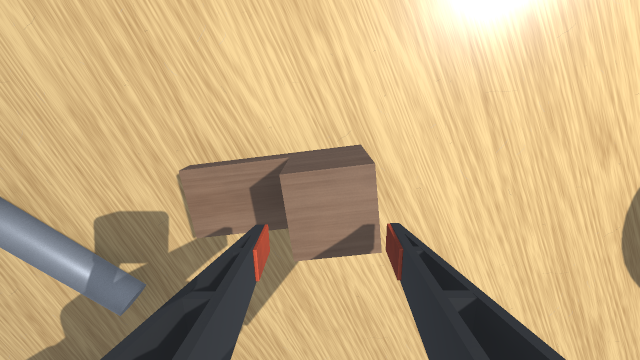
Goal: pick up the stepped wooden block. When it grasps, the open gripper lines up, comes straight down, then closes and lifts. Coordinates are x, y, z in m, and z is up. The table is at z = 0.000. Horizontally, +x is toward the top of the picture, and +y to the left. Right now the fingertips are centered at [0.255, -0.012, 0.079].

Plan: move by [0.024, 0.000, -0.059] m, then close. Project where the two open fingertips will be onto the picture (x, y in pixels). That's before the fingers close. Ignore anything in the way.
[284, 165] and [371, 164]

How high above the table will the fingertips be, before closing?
0.020 m

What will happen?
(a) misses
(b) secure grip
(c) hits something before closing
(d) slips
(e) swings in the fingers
b
